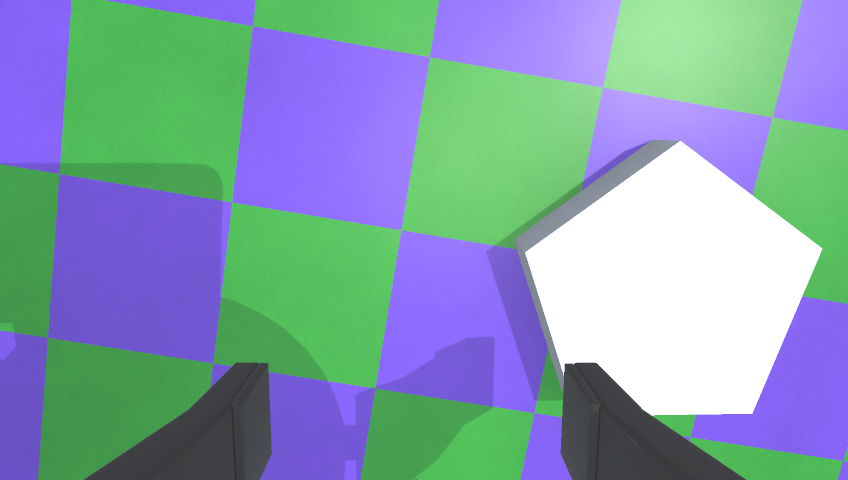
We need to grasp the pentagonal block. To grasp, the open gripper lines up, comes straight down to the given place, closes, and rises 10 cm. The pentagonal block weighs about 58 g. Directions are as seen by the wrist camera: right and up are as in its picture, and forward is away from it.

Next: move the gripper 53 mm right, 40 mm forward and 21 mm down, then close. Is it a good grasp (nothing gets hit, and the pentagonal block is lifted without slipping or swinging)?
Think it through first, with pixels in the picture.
Open fingertips: [496, 445] and [721, 445]
Their height above the table: 6 mm
Way in: clear.
Between the pads: nothing. They close 4 mm to the side of it.
Answer: No.
